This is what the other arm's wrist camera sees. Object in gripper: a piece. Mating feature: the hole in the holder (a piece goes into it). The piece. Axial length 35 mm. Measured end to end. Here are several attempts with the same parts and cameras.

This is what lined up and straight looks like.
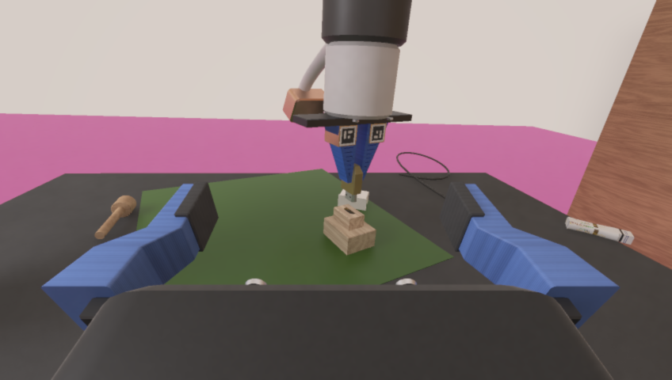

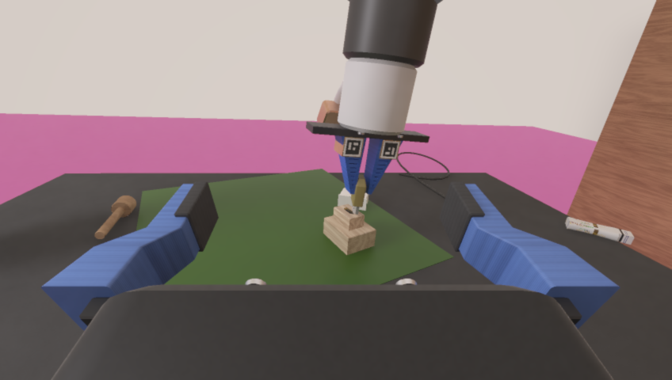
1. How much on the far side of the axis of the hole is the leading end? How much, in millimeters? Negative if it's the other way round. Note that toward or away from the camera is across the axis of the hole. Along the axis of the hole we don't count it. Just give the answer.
-0.6
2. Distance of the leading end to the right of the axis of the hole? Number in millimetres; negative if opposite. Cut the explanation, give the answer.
+5.5
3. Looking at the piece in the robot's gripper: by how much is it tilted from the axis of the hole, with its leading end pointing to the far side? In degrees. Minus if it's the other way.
-3
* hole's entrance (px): (348, 210)
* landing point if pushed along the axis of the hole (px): (354, 211)
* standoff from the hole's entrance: 0.6 mm

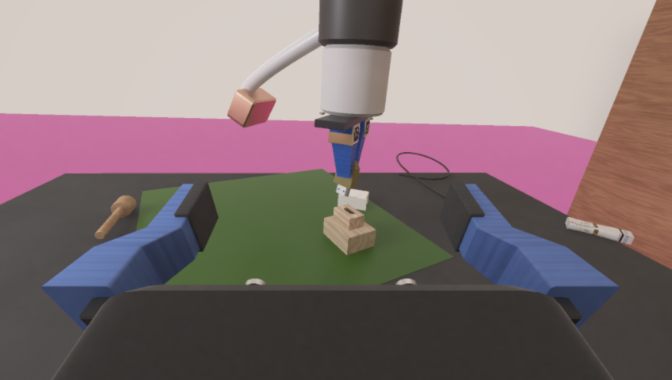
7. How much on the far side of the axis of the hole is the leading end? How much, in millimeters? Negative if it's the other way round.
+11.7
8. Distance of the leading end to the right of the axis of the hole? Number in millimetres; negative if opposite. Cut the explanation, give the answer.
-8.4
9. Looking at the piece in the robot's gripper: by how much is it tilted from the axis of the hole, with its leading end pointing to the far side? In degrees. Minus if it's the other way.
-9
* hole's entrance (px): (348, 210)
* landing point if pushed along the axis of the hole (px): (340, 204)
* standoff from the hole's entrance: 11.6 mm

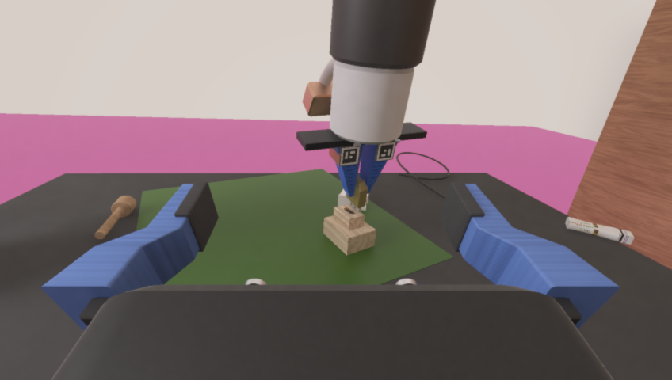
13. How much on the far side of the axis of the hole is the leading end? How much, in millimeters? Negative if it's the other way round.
+1.6
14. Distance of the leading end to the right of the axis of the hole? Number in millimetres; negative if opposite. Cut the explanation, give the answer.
+5.0
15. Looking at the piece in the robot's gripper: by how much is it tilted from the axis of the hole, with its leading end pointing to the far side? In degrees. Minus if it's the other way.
+15
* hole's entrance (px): (348, 210)
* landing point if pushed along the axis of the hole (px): (354, 210)
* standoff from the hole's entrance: 2.5 mm

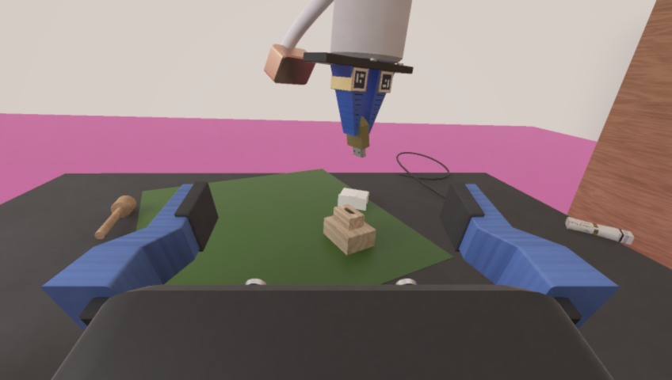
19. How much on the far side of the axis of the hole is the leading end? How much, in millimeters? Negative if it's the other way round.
+4.6
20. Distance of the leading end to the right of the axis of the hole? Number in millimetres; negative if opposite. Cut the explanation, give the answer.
+4.4
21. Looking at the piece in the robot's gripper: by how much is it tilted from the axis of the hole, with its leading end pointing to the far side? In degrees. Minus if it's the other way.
+6
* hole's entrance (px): (348, 210)
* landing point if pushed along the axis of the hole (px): (353, 209)
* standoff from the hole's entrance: 53.6 mm

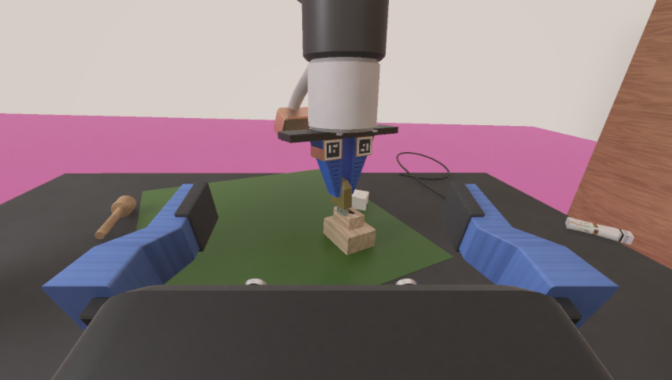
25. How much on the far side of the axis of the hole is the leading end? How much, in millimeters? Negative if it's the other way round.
-6.5
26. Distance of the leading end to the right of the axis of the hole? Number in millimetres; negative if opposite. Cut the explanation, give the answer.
-6.5
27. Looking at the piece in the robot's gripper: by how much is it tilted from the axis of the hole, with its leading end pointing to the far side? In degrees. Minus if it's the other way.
+3
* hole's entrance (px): (348, 210)
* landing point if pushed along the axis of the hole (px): (341, 213)
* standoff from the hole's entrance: 0.4 mm
